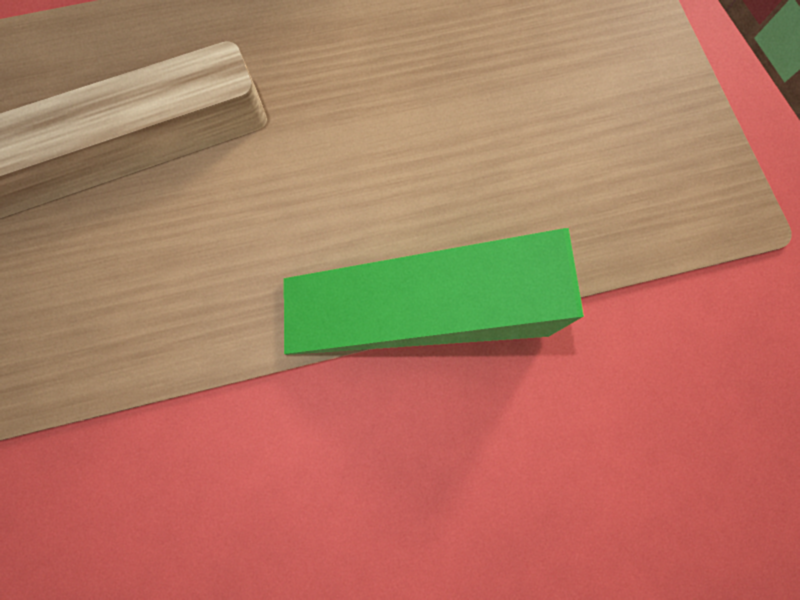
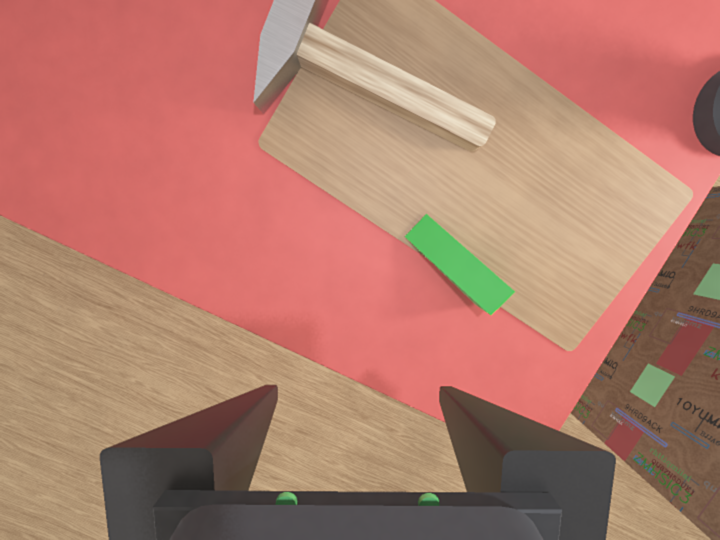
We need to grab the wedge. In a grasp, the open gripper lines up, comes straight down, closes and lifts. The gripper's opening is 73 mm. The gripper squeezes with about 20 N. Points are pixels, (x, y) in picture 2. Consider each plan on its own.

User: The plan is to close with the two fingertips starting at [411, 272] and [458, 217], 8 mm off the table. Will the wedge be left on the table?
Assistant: No.

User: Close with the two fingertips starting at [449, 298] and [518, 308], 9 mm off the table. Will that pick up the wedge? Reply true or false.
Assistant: false

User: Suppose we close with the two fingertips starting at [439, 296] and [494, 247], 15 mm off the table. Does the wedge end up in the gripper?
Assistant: Yes
